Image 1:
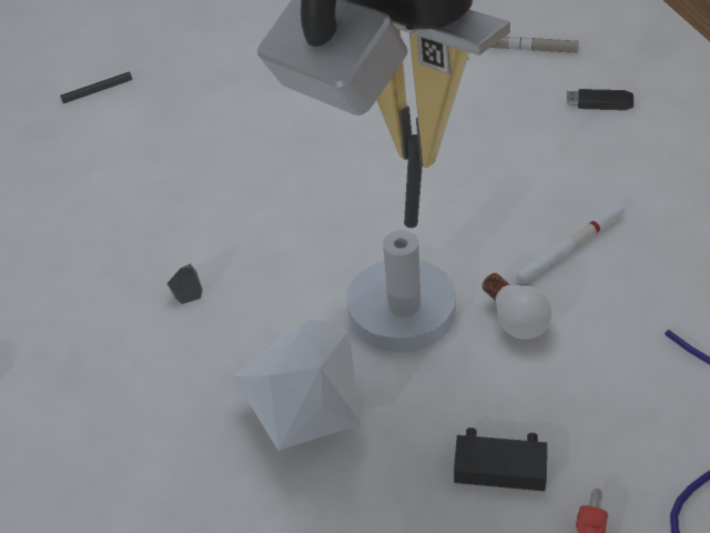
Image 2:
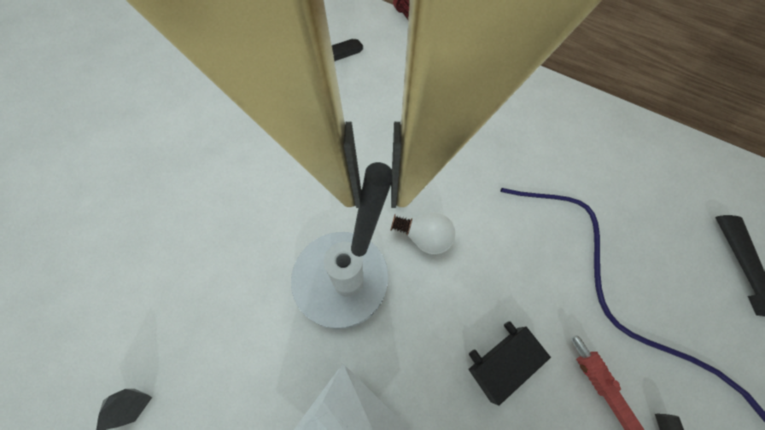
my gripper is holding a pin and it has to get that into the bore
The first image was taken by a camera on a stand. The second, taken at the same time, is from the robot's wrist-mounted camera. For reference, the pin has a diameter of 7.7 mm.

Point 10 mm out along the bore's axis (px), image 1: [400, 229]
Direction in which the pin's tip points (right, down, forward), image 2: [-0.17, 0.43, 0.89]
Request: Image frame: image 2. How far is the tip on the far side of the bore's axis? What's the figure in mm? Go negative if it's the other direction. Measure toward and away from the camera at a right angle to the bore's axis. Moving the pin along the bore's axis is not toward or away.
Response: -2.0
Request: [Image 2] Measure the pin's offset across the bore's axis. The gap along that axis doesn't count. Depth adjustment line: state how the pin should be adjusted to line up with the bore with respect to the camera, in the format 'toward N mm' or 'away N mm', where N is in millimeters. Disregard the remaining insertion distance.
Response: away 2.0 mm
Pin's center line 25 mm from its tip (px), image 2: [365, 227]
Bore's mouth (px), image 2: [343, 260]
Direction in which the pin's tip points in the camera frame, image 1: [-0.01, 0.65, 0.76]
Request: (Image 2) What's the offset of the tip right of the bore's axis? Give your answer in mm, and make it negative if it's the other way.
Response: 8.4
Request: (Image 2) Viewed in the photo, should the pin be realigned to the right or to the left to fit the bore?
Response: Left
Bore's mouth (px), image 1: [400, 242]
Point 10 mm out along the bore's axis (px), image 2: [341, 254]
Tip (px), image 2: [359, 248]
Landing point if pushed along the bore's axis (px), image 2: [359, 261]
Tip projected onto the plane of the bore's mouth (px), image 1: [412, 249]
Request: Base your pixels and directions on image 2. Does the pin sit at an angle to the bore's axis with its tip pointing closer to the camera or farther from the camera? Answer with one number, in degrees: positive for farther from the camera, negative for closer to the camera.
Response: 1
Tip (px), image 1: [410, 223]
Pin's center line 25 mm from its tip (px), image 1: [413, 190]
